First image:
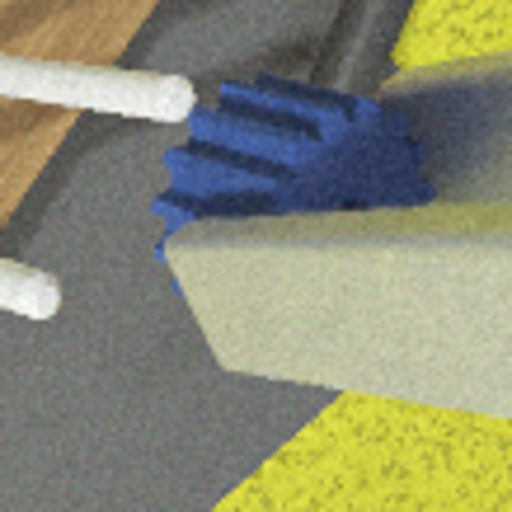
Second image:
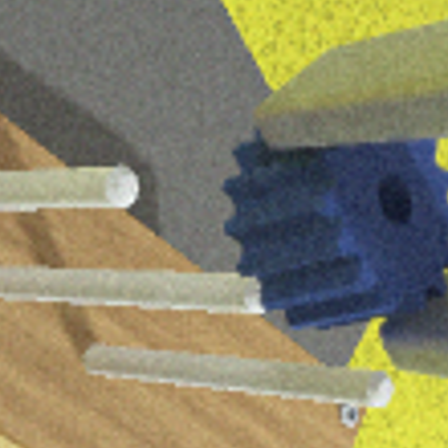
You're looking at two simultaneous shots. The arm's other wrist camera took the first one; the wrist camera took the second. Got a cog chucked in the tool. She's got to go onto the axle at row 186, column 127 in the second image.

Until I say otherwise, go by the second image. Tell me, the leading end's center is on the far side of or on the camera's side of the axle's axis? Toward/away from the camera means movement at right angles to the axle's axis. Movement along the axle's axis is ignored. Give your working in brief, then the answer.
The second image: leading end at x=295, y=225, axle at x=127, y=186
The first image: leading end at x=241, y=193, axle at x=180, y=99
Let g be the gap along the axis, d the offset away from the second image's camera, and s the offset downward in the second image
s ≈ 5.0 mm
In the second image it looks 18.9 mm out along the axis: 0.63 g + 0.78 d - 0.02 s = 18.9
In the first image it looks 8.3 mm across the axis (down is positive): 1.0 d + 0.04 s = 8.3
Solving: g = 20.1 mm, d = 8.1 mm
Answer: far side
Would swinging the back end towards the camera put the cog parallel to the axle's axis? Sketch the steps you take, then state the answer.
Leading end at x=295, y=225
10 mm back along its center line: x=364, y=207
If it were straight, that would be at x=360, y=225
The difference has a component of 6.2 px away from the camera
At about 6.35 px/mm, that's 6.2 / 6.35 = 1.0 mm
Its back end leans asin(1.0 / 10) = 6° that way, so its leading end points towards the camera
Answer: yes
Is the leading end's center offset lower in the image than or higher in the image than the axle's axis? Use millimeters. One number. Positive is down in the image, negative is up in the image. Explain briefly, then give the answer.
Leading end at x=295, y=225, axle at x=127, y=186
Gap along the axis ≈ 20.1 mm
Pushed straight on, it lands at x=179, y=226
Its miss has a component of 40.8 px down in the image
Scale that way ≈ 8.2 px/mm
Offset = 40.8 / 8.2 = 5.0 mm
Answer: +5.0
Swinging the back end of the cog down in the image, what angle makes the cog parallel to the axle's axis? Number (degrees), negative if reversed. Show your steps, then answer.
Leading end at x=295, y=225
10 mm back along its center line: x=364, y=207
If it were straight, that would be at x=360, y=225
The difference has a component of 17.6 px up in the image
At about 9.19 px/mm, that's 17.6 / 9.19 = 1.9 mm
Its back end leans asin(1.9 / 10) = 11° that way, so its leading end points down in the image
Answer: +11
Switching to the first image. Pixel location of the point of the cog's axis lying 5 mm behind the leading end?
x=278, y=205
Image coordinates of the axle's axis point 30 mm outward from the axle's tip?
x=355, y=124
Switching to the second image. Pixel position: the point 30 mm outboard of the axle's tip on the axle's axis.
x=305, y=180
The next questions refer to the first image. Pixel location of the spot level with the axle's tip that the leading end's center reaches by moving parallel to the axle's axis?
x=134, y=170
